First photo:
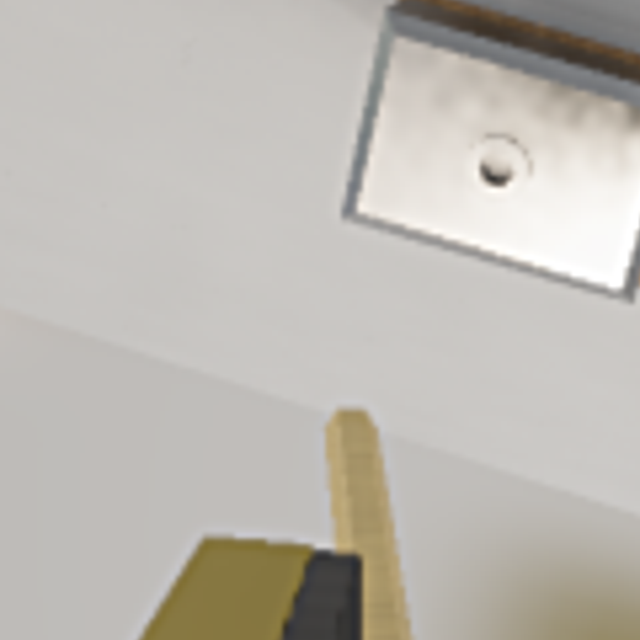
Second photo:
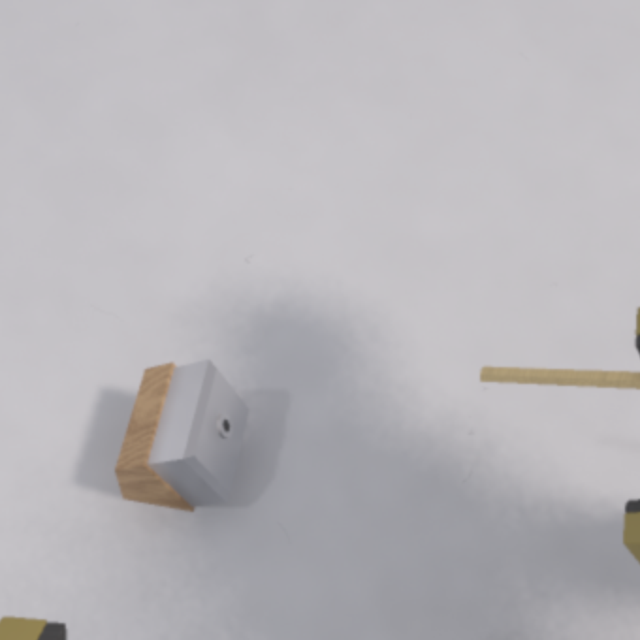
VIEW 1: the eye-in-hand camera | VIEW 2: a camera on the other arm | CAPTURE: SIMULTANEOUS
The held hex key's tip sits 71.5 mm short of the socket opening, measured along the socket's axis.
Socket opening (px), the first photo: [496, 170]
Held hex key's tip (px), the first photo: [350, 427]
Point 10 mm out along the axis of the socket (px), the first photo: [481, 190]
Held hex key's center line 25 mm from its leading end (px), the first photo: [372, 598]
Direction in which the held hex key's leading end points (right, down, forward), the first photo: [-0.19, -0.44, 0.88]
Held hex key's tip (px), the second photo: [482, 374]
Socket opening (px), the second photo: [226, 425]
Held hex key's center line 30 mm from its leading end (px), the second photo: [625, 379]
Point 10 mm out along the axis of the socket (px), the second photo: [256, 420]
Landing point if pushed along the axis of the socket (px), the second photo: [219, 423]
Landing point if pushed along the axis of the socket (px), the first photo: [501, 203]
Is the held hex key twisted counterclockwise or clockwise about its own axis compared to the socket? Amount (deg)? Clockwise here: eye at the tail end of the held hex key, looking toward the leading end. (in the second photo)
Can't tell exactly from this view: somewhere between 9° clockwise and 25° counterclockwise. I'd look again from closer, or from another side.
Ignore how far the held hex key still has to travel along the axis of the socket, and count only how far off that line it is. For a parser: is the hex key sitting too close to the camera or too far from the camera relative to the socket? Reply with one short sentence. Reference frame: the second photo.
It is too close to the camera.
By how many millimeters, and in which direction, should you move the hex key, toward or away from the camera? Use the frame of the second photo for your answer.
3.3 mm away from the camera
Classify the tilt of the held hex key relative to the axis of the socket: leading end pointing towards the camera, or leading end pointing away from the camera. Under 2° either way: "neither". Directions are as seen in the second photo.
Away
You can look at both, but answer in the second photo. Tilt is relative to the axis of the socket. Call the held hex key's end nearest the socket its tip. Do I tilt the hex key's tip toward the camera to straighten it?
Yes.
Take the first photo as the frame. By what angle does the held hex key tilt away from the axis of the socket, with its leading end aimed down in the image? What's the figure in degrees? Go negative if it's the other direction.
-4
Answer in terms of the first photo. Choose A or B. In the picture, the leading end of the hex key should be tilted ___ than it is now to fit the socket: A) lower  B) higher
A
